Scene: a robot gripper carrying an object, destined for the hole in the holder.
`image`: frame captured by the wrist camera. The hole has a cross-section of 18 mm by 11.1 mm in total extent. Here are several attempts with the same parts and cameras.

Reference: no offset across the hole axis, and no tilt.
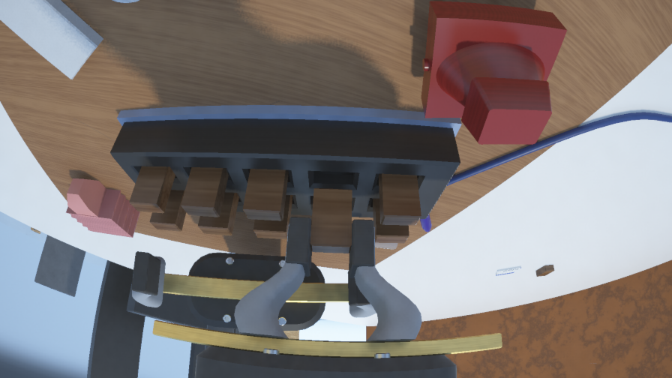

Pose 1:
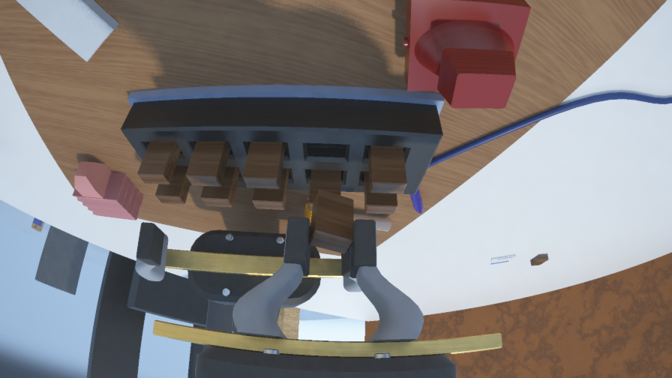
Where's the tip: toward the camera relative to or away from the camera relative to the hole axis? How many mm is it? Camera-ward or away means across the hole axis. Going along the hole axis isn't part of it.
Away, 2.2 mm
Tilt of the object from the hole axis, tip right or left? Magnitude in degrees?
Right, 1°
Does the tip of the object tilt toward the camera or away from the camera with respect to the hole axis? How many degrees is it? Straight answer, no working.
Away, 21°
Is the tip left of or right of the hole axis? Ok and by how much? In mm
Right, 4.2 mm
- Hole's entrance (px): (326,153)
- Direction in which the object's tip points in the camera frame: [0.03, -0.62, 0.78]
